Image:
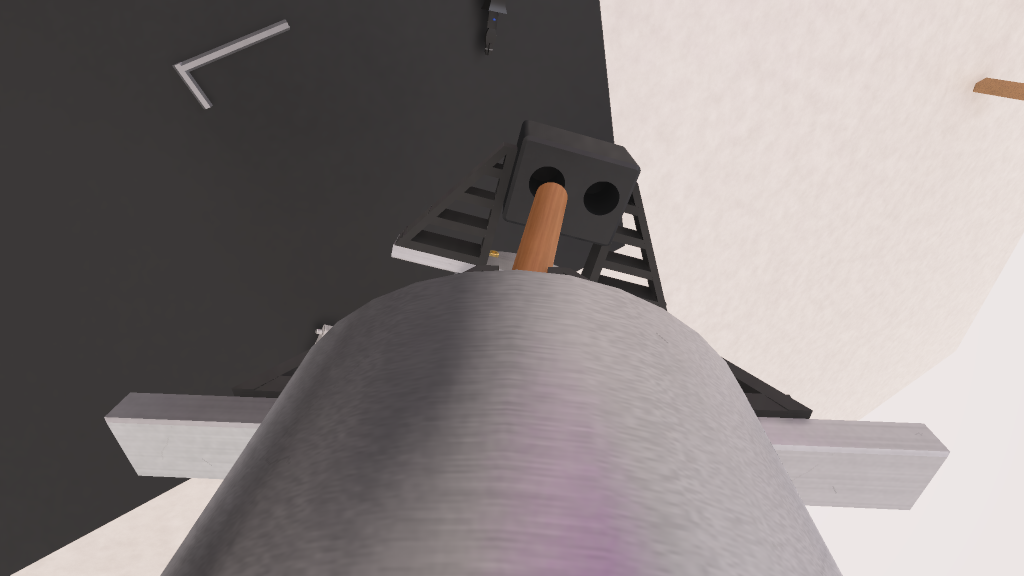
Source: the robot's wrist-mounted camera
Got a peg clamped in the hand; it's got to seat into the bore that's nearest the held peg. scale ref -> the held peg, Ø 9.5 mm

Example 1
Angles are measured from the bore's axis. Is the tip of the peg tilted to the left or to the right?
The tip is tilted to the right.
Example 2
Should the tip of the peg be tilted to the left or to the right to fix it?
The tip should be tilted to the left.
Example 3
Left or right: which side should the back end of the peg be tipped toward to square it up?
Right
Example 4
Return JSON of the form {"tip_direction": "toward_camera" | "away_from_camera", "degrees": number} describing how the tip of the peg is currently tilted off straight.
{"tip_direction": "toward_camera", "degrees": 9}
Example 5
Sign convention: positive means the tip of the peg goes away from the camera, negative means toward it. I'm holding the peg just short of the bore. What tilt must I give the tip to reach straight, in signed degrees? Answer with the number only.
9
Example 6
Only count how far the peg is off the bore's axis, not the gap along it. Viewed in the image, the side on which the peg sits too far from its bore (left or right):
Right
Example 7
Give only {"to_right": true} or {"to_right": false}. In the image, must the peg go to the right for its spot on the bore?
{"to_right": false}
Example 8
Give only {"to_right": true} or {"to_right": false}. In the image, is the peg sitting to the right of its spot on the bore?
{"to_right": true}
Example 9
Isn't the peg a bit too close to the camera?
Yes
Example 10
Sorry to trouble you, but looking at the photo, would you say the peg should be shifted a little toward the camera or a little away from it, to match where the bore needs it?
away
